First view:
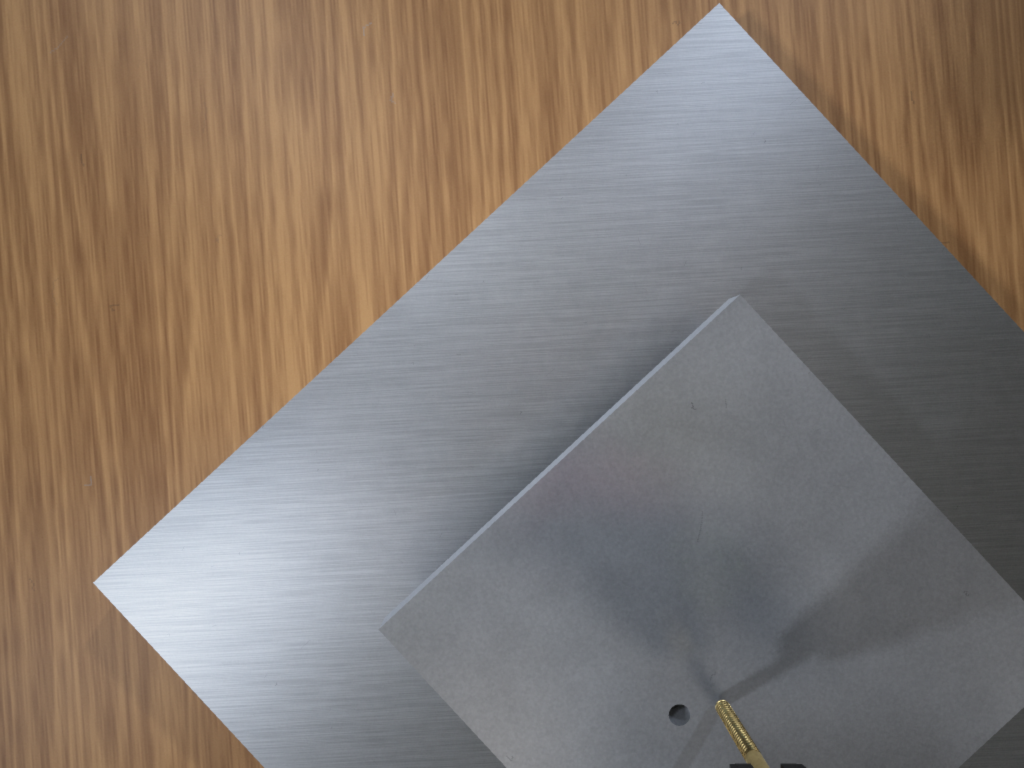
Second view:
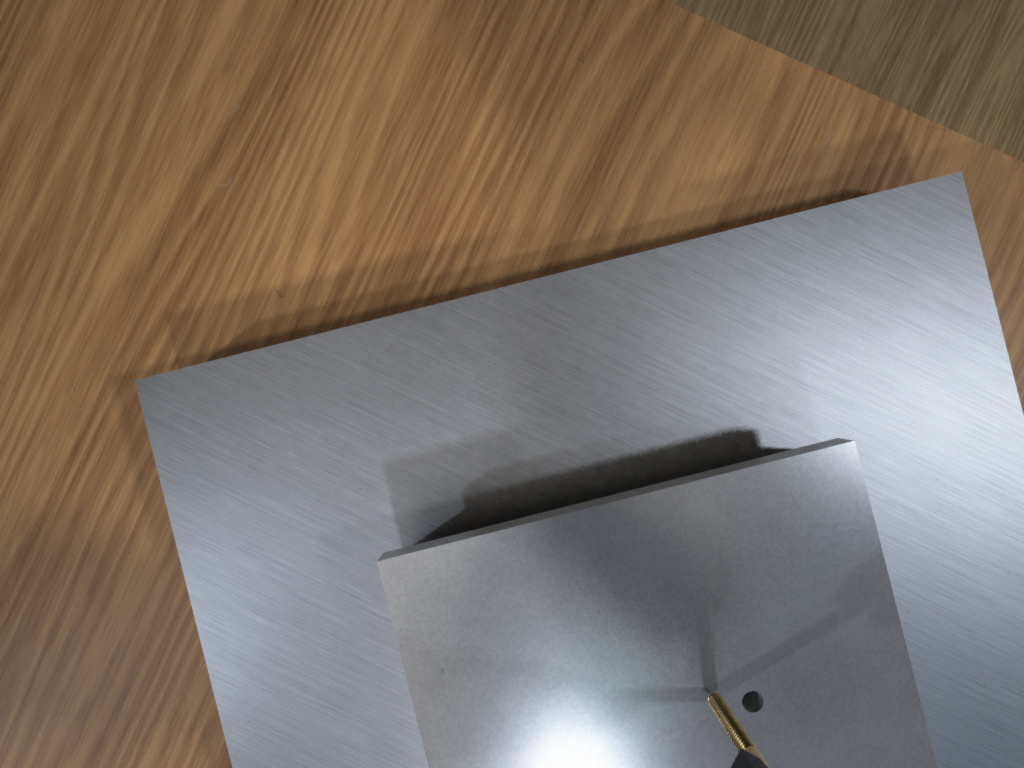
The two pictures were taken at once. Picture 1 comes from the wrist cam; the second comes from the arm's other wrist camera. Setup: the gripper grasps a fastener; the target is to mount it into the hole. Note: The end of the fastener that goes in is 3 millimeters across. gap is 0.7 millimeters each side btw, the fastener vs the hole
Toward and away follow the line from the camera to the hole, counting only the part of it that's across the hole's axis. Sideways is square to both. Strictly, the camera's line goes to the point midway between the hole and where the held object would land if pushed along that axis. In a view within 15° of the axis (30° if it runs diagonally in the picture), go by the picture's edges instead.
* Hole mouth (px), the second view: (752, 701)
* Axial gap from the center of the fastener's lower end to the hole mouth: 1 mm
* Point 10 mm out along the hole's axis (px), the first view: (702, 760)
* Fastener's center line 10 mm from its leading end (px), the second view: (744, 745)
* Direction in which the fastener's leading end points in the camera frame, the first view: [0.05, 0.03, 1.00]
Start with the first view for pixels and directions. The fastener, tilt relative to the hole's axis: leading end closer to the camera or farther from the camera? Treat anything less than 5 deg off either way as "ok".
ok
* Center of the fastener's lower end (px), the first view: (722, 706)
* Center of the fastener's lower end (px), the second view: (714, 698)
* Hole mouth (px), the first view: (679, 715)
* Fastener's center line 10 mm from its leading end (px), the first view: (749, 750)
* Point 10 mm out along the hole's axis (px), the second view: (785, 745)
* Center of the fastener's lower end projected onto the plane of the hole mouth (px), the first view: (719, 702)
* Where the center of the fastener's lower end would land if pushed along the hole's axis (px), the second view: (711, 694)
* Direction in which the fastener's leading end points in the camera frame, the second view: [-0.03, -0.05, 1.00]
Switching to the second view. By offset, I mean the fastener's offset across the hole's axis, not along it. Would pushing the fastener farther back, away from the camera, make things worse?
No
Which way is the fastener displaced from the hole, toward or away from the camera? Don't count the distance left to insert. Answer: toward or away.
toward
